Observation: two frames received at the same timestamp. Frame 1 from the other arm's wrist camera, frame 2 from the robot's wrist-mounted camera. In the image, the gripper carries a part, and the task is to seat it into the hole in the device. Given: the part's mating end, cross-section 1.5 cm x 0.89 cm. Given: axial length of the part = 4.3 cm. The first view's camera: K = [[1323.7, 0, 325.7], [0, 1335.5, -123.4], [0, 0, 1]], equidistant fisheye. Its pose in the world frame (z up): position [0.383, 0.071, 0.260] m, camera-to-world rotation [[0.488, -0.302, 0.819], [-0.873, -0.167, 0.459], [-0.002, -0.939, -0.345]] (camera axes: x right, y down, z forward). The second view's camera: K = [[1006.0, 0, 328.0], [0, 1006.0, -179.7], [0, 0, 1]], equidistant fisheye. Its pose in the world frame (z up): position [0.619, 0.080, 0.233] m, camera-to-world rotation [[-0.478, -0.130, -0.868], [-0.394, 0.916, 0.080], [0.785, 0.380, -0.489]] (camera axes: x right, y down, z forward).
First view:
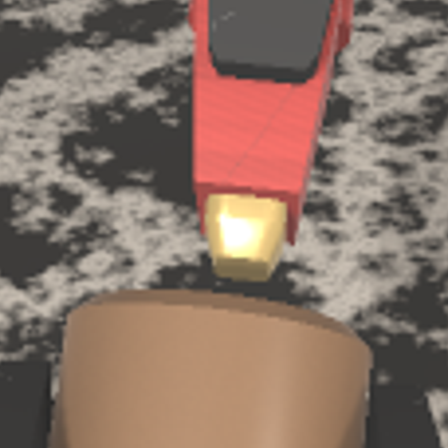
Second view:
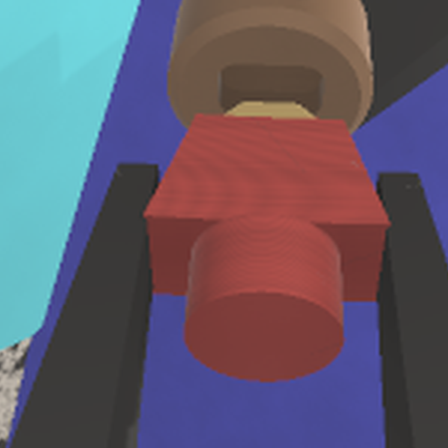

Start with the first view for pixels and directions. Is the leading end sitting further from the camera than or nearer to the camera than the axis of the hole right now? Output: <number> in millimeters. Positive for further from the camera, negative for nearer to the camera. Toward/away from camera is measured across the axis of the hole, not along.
0.0

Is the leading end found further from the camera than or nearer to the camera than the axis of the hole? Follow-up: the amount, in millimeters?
0.0 mm

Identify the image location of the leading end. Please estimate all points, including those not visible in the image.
(241, 269)

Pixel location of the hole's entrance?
(235, 323)

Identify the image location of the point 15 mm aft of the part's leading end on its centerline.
(255, 145)

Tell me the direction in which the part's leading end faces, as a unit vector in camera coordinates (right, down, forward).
[-0.09, 0.85, -0.51]

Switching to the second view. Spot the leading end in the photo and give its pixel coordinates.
(269, 117)

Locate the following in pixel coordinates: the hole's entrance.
(270, 91)

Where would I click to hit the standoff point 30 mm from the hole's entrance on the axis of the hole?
(266, 227)

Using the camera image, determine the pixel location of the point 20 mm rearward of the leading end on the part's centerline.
(267, 209)

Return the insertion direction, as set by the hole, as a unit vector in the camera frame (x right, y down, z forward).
[-0.03, -0.42, 0.91]

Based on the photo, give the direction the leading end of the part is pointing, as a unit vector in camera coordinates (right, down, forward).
[-0.03, -0.42, 0.91]

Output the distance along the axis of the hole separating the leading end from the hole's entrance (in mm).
6.4

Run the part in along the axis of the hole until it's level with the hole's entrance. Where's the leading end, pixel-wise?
(270, 91)

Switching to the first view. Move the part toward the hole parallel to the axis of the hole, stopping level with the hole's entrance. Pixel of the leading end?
(235, 323)
